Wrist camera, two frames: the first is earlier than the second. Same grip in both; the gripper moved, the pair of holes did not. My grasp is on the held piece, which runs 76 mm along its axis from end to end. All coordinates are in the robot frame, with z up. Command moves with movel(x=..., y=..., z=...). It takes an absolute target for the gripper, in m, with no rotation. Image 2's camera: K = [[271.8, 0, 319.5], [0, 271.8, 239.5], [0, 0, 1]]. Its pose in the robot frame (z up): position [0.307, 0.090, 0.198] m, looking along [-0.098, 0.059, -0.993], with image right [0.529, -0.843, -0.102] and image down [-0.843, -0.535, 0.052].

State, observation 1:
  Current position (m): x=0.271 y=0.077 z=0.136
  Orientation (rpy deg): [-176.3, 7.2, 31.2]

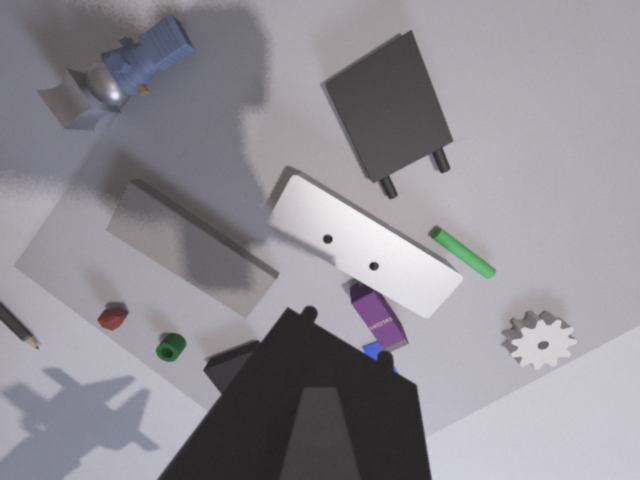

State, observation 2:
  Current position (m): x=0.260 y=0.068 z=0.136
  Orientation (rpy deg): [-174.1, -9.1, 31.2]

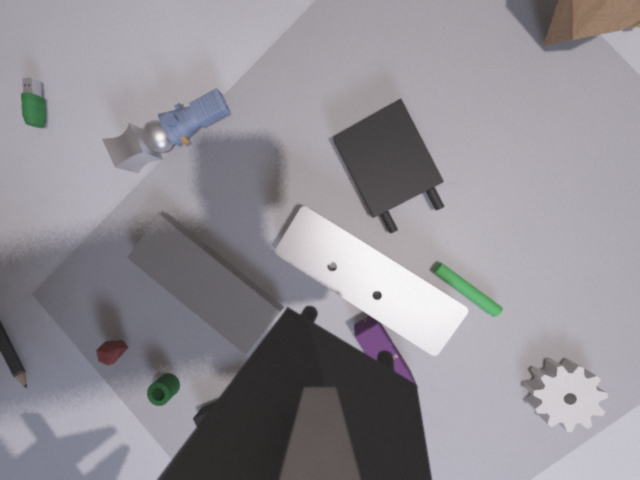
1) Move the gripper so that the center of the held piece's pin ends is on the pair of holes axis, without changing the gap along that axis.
movel(x=0.269, y=0.068, z=0.136)
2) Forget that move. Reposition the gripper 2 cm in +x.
movel(x=0.280, y=0.068, z=0.136)
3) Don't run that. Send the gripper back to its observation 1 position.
movel(x=0.271, y=0.077, z=0.136)
